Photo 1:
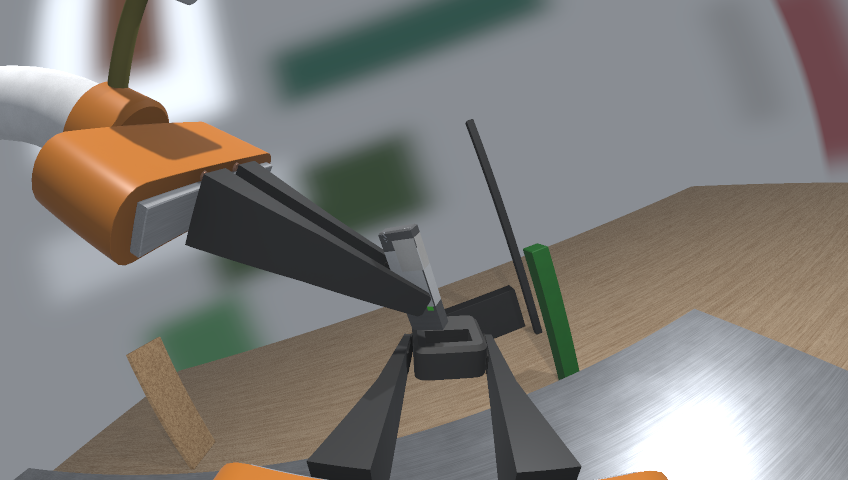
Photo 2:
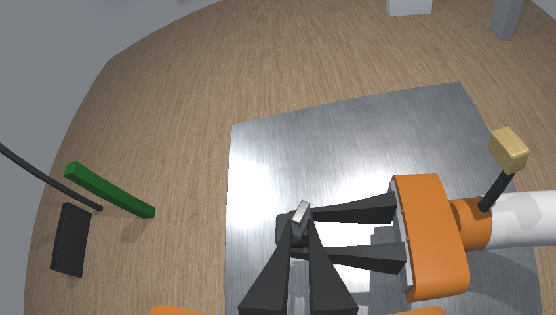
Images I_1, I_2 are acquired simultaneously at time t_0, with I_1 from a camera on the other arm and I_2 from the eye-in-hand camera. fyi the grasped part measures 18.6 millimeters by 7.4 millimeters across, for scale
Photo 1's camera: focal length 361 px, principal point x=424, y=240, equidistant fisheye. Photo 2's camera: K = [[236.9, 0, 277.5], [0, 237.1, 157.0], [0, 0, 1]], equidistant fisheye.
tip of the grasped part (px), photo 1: x=430, y=326
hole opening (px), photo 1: x=448, y=336
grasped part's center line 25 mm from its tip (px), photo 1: x=416, y=286
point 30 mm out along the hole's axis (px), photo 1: x=448, y=285
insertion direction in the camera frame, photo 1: [0.01, 0.97, 0.25]
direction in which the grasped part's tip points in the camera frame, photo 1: [0.29, 0.91, 0.30]
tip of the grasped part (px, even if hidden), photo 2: x=300, y=231
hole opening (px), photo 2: x=300, y=226
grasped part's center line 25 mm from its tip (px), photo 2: x=300, y=223
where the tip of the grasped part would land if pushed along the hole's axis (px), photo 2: x=301, y=234
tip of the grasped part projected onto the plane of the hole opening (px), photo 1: x=430, y=336

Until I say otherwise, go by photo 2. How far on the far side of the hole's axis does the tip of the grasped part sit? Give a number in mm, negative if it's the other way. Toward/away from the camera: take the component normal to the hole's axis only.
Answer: -9

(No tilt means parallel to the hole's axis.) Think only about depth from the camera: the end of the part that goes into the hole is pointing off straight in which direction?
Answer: Away from the camera

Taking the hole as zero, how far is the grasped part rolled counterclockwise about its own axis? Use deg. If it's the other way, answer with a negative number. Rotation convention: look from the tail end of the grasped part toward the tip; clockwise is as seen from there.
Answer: -29

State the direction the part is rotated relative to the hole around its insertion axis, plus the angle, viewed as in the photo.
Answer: clockwise, 29°

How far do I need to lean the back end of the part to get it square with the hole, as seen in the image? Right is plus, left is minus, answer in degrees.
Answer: -2°

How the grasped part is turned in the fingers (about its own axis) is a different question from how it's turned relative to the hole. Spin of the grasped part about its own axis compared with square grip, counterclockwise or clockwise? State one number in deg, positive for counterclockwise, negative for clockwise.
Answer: -27

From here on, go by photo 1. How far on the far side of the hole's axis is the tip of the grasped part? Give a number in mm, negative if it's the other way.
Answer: -1
